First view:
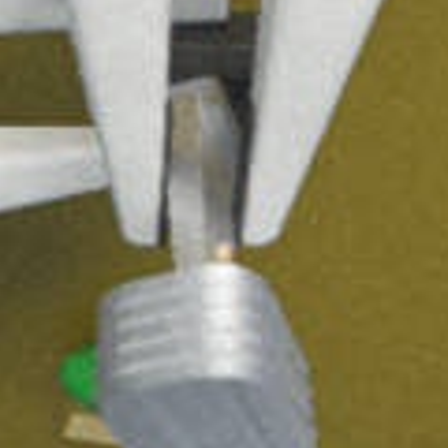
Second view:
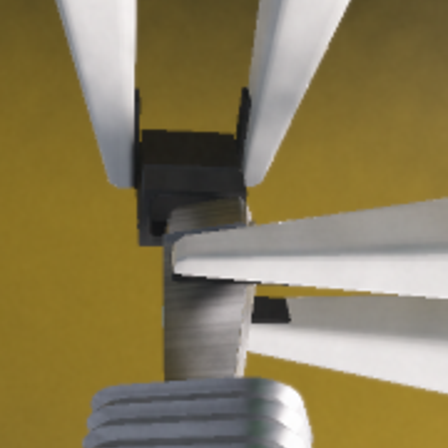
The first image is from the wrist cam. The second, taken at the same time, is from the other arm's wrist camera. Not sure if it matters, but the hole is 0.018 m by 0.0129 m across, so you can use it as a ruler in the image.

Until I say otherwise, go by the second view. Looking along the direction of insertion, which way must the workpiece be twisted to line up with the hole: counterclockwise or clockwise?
clockwise

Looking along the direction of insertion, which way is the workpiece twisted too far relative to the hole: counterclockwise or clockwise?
counterclockwise

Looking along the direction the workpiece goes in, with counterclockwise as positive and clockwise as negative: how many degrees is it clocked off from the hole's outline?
23°

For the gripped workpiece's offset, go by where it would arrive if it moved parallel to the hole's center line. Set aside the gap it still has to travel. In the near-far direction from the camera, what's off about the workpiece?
It's too near the camera.

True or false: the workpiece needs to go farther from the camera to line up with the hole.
True

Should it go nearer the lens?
No

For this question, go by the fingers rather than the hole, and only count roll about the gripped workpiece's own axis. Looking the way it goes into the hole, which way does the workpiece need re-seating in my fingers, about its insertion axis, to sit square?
Clockwise

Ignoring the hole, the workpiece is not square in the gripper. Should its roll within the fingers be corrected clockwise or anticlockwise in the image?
Clockwise

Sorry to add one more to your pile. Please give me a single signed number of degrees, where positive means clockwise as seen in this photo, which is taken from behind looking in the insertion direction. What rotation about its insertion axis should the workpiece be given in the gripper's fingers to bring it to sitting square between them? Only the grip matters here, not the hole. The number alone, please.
24

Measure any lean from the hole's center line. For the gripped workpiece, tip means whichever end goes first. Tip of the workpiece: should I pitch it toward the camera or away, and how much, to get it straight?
Toward, 2°

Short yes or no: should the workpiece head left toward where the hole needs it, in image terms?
Yes

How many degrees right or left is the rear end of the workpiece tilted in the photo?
9° left.

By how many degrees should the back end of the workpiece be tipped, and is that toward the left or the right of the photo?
9°, toward the right.
